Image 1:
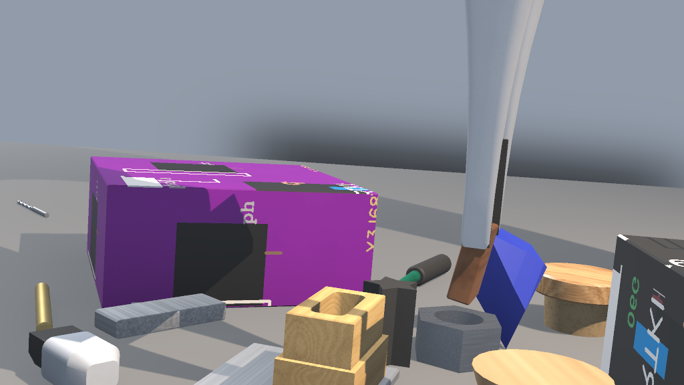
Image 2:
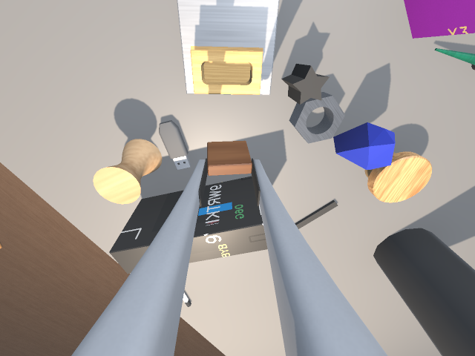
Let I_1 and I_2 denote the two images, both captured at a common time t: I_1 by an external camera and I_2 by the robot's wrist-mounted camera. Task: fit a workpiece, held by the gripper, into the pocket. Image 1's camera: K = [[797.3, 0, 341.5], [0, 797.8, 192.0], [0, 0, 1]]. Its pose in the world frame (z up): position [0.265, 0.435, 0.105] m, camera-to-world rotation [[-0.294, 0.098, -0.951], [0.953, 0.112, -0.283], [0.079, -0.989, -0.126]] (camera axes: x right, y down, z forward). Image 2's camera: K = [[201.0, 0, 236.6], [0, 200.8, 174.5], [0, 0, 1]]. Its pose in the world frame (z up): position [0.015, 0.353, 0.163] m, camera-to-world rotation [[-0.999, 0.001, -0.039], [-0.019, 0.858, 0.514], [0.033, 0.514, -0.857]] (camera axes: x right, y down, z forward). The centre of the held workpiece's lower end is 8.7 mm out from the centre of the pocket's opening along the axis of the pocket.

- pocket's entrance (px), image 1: [338, 303]
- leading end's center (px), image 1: [462, 296]
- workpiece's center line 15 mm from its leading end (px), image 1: [476, 251]
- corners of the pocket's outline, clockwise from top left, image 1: [307, 310], [334, 291], [367, 296], [343, 316]
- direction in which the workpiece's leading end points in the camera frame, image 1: [-0.27, 0.96, 0.10]
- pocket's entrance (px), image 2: [227, 73]
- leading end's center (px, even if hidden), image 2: [226, 145]
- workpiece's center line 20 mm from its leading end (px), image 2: [229, 165]
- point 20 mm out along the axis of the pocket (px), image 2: [226, 76]
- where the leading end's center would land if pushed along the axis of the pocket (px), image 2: [226, 140]
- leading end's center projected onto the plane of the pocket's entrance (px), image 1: [459, 322]

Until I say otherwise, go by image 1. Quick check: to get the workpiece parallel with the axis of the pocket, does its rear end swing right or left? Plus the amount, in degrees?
left, 10.9°

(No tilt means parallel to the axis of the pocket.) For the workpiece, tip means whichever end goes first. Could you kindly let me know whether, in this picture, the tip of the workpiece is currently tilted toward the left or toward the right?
The tip is tilted toward the left.

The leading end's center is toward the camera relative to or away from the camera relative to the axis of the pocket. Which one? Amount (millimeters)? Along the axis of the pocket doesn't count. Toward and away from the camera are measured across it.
toward, 8.6 mm

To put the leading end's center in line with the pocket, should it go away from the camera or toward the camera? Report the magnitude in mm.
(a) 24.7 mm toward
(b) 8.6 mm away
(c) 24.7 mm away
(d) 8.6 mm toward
b
